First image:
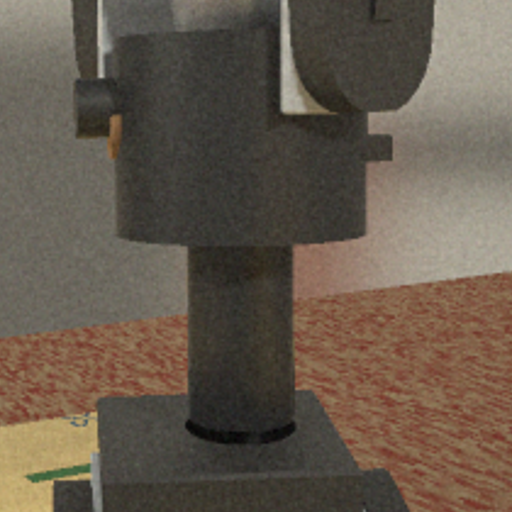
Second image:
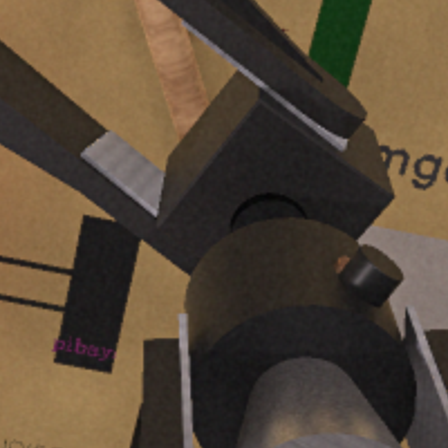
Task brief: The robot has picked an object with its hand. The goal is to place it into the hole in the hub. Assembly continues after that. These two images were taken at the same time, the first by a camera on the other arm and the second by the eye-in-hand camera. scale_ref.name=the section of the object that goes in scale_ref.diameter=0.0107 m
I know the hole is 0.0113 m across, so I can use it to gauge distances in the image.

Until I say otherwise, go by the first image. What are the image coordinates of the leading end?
(241, 419)

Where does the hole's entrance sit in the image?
(240, 425)

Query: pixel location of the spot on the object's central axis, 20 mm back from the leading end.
(240, 222)

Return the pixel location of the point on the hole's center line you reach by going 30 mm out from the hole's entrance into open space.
(238, 131)

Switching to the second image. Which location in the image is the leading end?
(269, 232)

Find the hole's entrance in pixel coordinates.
(269, 230)

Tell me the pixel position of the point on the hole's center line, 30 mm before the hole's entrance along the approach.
(275, 338)

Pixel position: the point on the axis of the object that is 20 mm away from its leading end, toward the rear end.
(285, 311)

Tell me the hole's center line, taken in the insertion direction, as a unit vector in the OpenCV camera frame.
[0.06, -0.32, 0.95]

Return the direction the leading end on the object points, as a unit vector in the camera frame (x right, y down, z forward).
[-0.02, -0.39, 0.92]

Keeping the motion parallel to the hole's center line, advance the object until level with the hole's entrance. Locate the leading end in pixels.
(269, 231)

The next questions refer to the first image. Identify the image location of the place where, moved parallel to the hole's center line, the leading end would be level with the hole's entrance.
(241, 425)

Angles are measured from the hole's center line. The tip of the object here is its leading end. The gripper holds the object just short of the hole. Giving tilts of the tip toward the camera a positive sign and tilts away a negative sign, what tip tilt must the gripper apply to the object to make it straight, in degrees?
-6°

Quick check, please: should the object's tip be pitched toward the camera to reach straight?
No

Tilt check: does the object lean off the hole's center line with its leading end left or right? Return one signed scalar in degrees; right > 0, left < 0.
0

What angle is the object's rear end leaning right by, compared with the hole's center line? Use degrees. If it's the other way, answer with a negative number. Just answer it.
0

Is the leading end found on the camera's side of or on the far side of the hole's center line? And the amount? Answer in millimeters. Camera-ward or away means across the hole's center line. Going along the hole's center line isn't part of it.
0.1 mm to the far side
